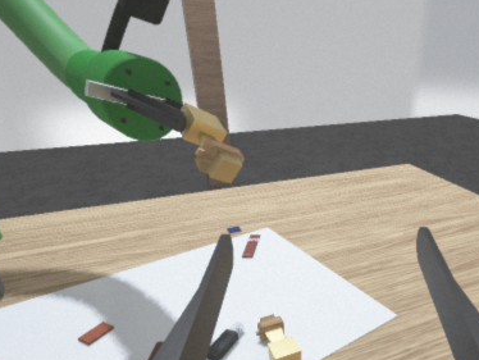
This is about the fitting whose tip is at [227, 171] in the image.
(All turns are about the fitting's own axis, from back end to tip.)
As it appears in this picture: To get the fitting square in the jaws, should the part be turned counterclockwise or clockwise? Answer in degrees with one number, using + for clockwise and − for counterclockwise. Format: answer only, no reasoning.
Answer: -8
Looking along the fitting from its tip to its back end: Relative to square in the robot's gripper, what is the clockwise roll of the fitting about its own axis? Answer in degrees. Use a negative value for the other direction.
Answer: +8
